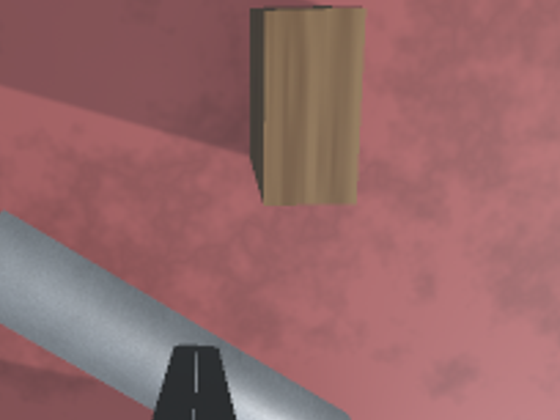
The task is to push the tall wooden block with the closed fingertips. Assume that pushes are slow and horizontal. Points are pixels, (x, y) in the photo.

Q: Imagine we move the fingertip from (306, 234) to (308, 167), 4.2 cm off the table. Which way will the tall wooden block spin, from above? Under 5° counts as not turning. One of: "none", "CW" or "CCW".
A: none
